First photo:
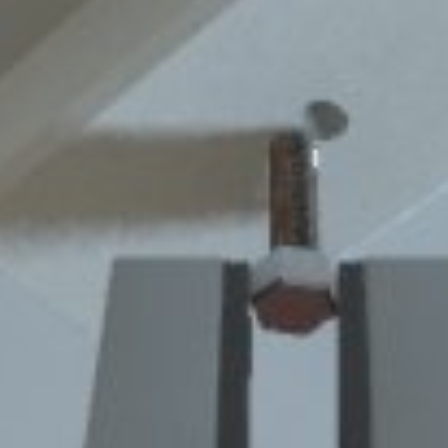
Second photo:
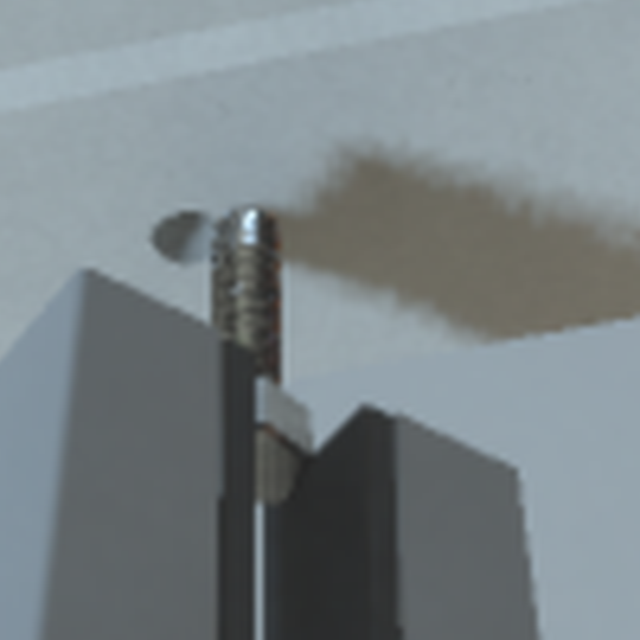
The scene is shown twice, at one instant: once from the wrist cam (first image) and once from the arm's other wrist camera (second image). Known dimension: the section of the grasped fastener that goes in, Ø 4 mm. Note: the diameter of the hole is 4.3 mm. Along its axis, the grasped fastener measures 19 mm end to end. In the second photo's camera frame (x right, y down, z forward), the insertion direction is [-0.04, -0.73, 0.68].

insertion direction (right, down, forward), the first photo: [0.05, -0.71, 0.70]
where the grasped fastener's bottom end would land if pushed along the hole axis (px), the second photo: (246, 226)

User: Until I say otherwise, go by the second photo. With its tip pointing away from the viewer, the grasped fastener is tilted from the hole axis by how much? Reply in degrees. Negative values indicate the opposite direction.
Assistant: 2
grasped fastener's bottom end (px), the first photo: (294, 144)

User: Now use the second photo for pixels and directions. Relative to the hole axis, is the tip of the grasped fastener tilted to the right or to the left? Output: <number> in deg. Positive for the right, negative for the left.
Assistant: 2

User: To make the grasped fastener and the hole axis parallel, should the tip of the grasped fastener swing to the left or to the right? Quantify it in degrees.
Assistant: left, 2°
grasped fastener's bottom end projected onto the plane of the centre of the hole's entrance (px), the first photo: (294, 142)

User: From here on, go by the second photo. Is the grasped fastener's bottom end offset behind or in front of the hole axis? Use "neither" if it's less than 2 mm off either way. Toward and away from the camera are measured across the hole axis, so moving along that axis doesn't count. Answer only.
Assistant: neither

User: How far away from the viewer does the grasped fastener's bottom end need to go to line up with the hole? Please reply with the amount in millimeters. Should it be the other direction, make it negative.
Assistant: 1

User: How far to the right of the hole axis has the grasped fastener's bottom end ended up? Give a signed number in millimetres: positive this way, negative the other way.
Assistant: 3

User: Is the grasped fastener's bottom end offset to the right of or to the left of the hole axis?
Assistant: right
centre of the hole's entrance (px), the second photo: (188, 238)
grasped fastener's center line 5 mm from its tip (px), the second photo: (246, 290)
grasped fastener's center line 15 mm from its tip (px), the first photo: (294, 275)
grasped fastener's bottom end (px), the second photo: (246, 229)
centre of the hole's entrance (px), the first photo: (322, 120)
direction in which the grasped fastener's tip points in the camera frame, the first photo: [0.00, -0.71, 0.70]
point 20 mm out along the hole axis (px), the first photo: (311, 298)
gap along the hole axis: 0 mm
